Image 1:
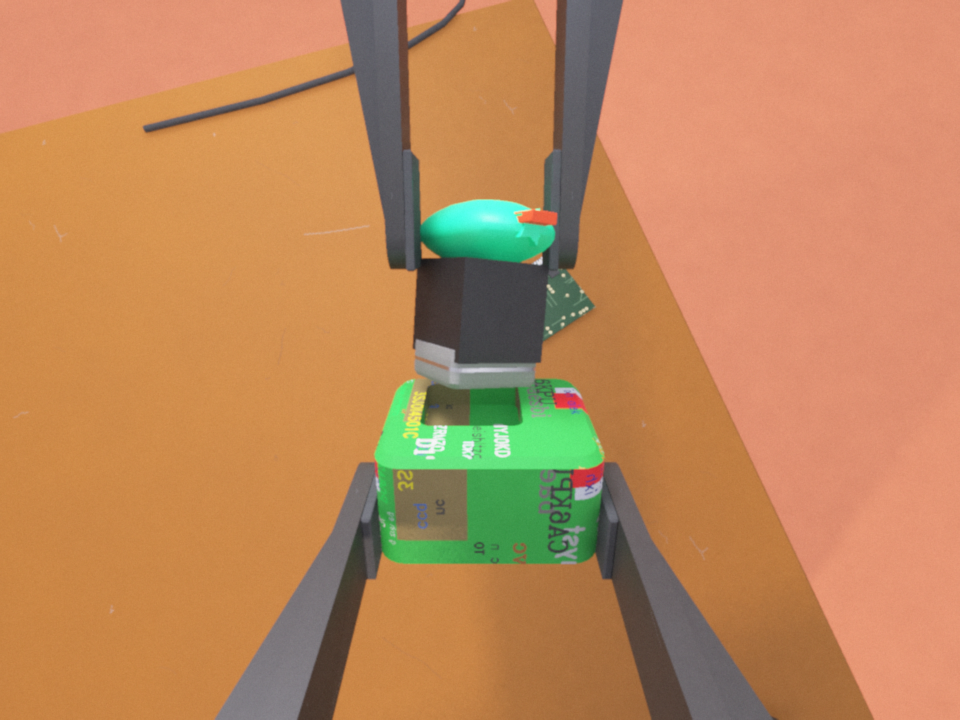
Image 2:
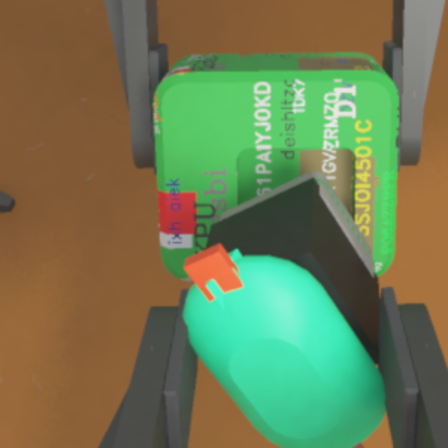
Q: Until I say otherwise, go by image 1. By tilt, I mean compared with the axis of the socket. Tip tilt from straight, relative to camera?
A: 14° toward the camera.

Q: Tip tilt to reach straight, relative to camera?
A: 14° away from the camera.

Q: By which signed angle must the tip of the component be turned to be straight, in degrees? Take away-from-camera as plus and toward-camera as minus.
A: +14°

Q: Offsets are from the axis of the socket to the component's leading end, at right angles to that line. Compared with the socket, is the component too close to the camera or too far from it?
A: Too far

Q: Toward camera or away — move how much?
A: 5.2 mm toward the camera.

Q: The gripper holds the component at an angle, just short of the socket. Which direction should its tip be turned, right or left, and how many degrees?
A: Right, 4 degrees

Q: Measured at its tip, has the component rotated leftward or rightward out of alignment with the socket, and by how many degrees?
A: Leftward, 4°

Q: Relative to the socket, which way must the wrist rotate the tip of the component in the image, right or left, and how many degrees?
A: Right, 4 degrees
